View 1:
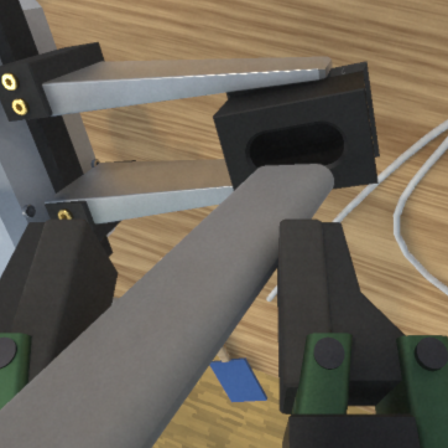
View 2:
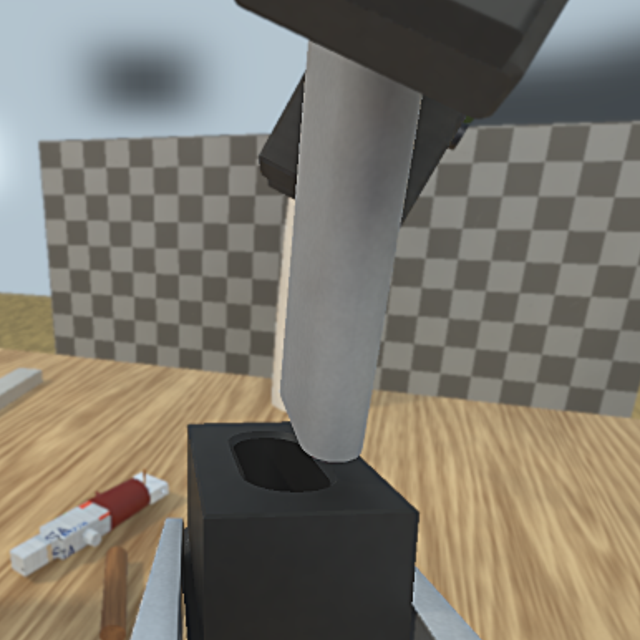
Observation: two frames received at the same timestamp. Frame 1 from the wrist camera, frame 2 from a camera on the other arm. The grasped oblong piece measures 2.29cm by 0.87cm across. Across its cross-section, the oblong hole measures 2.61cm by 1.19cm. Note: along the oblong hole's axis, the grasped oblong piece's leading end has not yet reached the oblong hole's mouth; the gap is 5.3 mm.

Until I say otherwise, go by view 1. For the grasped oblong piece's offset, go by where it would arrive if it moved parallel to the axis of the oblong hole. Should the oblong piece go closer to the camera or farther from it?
Closer
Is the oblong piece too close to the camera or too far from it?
Too far
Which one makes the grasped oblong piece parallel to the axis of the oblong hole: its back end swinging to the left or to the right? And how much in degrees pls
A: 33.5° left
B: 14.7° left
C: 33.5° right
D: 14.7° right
D
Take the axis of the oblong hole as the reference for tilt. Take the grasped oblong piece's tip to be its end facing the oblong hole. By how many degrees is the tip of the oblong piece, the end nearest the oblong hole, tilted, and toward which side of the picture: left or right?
14.7° to the right
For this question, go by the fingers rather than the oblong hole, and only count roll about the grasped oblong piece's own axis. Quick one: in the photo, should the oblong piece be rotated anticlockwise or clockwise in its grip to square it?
It should be rotated clockwise in its grip.
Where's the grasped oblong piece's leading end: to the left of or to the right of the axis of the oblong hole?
right
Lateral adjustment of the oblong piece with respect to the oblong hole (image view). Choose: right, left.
Left
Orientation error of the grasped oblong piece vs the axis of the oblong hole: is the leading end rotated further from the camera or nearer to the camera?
nearer
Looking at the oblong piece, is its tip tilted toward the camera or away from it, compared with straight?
toward
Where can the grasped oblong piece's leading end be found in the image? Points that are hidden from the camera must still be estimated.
[294, 178]
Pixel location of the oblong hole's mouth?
[295, 150]
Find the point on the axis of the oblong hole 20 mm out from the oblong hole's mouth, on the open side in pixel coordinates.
[286, 181]
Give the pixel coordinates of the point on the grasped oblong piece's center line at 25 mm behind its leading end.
[252, 226]
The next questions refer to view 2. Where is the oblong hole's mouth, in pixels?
[277, 456]
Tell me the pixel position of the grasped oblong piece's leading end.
[316, 424]
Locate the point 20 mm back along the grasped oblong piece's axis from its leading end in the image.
[331, 298]
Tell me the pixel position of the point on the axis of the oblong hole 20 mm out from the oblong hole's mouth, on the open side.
[281, 327]
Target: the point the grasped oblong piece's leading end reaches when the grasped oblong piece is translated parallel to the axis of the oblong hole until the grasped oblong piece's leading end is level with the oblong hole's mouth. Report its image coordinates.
[315, 457]
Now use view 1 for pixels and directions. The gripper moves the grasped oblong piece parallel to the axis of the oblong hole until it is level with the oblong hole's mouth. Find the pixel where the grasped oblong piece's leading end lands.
[296, 170]
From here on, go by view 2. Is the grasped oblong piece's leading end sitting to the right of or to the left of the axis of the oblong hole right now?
right
